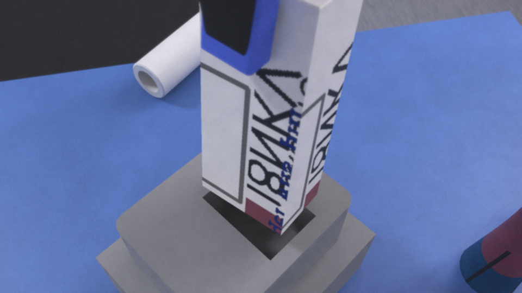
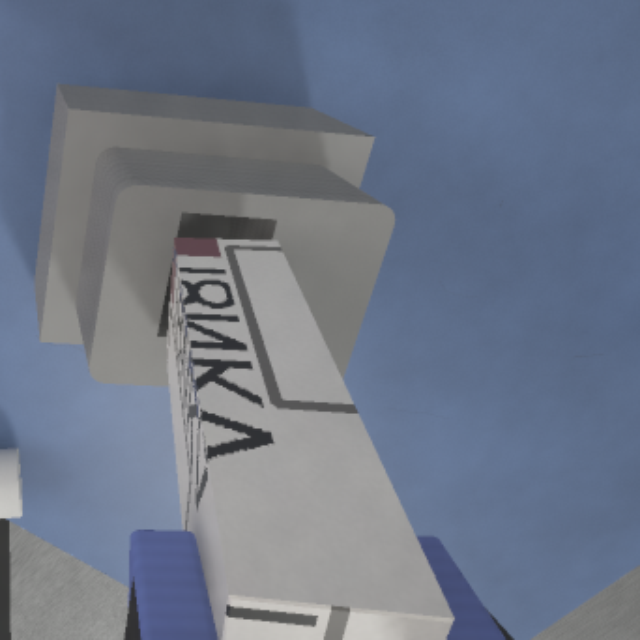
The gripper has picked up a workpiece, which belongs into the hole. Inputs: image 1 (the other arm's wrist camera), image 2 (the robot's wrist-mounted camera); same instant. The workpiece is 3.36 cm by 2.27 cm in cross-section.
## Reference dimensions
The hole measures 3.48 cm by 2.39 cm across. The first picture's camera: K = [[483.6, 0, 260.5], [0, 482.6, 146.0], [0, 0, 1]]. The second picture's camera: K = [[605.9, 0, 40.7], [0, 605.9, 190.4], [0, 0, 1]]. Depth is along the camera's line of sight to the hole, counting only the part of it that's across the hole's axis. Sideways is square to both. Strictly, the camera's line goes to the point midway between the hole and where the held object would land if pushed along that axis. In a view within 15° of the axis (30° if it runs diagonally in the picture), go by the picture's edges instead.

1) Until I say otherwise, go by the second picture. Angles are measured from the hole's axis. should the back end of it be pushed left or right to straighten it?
right
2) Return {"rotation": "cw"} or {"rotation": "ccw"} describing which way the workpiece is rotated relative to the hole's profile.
{"rotation": "ccw"}
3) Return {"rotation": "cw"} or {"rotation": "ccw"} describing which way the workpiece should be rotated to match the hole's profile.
{"rotation": "cw"}
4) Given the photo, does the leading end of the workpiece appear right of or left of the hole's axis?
left
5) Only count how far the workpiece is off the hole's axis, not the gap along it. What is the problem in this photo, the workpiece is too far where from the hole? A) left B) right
A
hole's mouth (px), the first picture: (258, 206)
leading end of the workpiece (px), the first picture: (259, 190)
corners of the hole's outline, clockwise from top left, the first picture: (202, 197), (248, 159), (316, 215), (270, 260)
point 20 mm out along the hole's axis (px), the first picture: (259, 178)
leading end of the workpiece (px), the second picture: (218, 300)
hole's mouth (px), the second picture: (215, 279)
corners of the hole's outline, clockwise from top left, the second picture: (181, 212), (277, 219), (245, 341), (157, 336)
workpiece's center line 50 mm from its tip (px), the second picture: (261, 475)
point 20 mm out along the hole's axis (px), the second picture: (245, 324)
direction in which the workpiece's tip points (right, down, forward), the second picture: [0.13, -0.41, 0.90]
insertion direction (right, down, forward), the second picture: [-0.06, -0.35, 0.94]
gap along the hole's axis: 8.2 mm
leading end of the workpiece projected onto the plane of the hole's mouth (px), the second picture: (207, 283)
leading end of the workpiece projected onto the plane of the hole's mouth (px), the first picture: (259, 201)
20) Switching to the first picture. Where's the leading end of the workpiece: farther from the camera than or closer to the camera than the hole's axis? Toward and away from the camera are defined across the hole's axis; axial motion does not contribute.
farther
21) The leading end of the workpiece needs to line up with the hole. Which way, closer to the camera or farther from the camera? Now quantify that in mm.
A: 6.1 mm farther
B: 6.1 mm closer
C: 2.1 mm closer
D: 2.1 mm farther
C
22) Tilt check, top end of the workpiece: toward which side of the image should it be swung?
Left
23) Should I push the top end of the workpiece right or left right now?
Left
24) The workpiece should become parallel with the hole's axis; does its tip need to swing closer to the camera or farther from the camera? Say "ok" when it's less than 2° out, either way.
farther
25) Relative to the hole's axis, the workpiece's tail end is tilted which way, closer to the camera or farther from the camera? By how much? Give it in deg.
farther, 11°
